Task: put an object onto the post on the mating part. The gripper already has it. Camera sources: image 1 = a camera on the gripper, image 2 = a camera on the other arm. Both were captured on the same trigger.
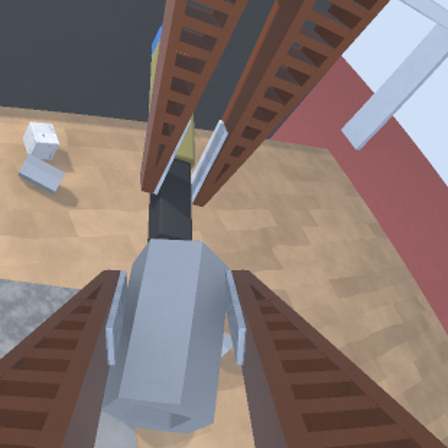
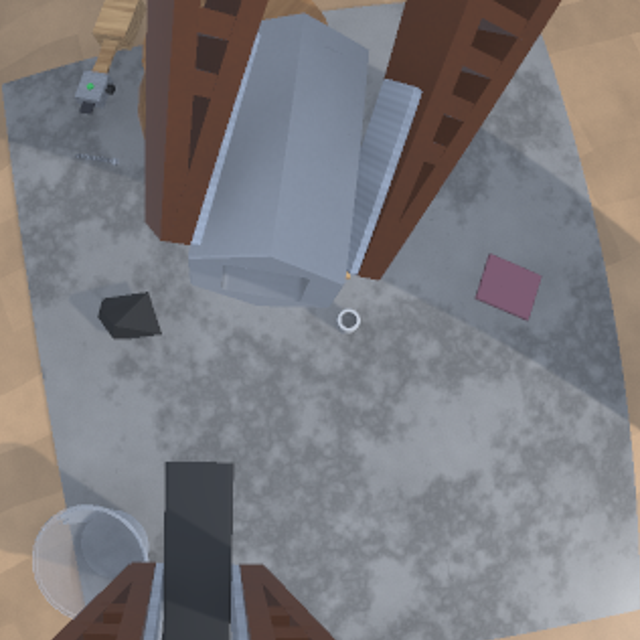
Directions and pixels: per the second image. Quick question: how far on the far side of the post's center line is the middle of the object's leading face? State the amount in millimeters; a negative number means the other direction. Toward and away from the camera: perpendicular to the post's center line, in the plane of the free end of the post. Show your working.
The second image: leading end at (263, 284), post at (199, 463)
The first image: leading end at (180, 265), post at (169, 246)
Let g be the gap along the axis, d the offset away from the second image's camera, and s the offset to the right in the second image
s ≈ 10.6 mm
In the second image it looks 28.1 mm out along the axis: 1.0 g - 0.05 d = 28.1
In the first image it looks 5.2 mm out along the axis: 0.85 g + 0.48 d - 0.22 s = 5.2
Solving: g = 26.5 mm, d = -31.3 mm
Final answer: -31.3
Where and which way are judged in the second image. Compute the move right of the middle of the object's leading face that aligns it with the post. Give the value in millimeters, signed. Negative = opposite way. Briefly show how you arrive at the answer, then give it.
Leading end at (263, 284), post at (199, 463)
Gap along the axis ≈ 26.5 mm
Pushed straight on, it lands at (262, 454)
Its miss has a component of 61.6 px right
Scale that way ≈ 5.82 px/mm
Offset = 61.6 / 5.82 = 10.6 mm
Final answer: -10.6
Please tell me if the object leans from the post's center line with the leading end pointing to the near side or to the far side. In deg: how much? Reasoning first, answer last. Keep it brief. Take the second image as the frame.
Leading end at (263, 284)
30 mm back along its center line: (287, 120)
If it were straight, that would be at (261, 118)
The difference has a component of 0.4 px to the near side
At about 2.95 px/mm, that's 0.4 / 2.95 = 0.1 mm
Its tail end leans asin(0.1 / 30) = 0° that way
Final answer: 0 degrees
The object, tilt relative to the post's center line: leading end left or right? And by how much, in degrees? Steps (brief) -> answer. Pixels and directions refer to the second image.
Leading end at (263, 284)
30 mm back along its center line: (287, 120)
If it were straight, that would be at (261, 118)
The difference has a component of 26.0 px right
At about 5.97 px/mm, that's 26.0 / 5.97 = 4.4 mm
Its tail end leans asin(4.4 / 30) = 8° that way, so its leading end points left
Final answer: 8 degrees left
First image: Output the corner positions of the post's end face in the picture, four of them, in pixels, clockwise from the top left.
(159, 233), (193, 241), (178, 258), (146, 250)
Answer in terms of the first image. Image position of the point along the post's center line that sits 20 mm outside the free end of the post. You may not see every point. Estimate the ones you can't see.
(168, 296)
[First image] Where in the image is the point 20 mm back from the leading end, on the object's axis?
(170, 329)
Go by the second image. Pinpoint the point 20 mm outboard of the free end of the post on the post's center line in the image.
(201, 362)
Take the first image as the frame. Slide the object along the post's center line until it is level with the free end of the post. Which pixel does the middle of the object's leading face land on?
(180, 189)
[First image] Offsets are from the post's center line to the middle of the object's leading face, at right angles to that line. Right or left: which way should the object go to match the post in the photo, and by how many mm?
Left, 3.5 mm
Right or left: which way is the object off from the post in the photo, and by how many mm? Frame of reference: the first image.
Right, 3.5 mm
